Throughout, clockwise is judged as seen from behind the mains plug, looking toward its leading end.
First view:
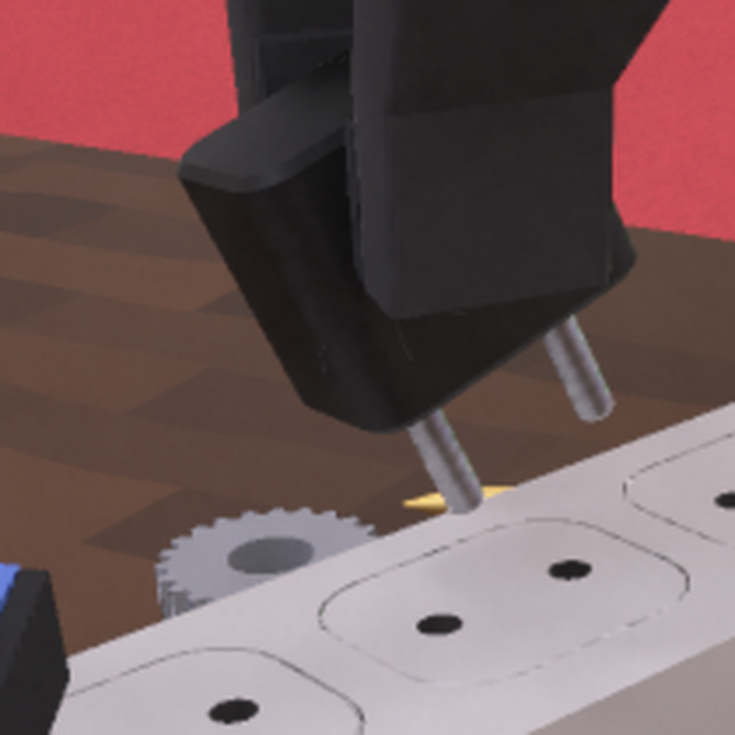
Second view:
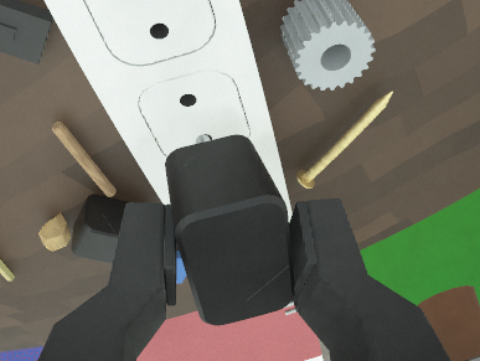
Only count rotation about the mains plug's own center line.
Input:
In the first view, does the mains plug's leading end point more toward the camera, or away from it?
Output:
away
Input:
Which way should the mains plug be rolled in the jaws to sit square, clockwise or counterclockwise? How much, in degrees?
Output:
12° clockwise
